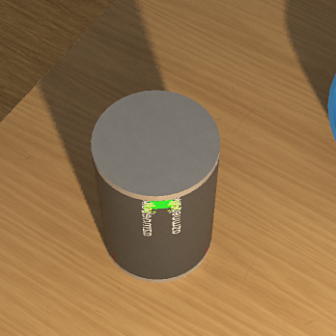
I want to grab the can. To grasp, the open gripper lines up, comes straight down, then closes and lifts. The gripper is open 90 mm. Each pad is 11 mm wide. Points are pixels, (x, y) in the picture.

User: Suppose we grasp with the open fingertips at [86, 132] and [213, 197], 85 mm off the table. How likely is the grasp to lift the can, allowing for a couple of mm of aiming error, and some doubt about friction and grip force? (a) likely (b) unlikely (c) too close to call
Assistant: a
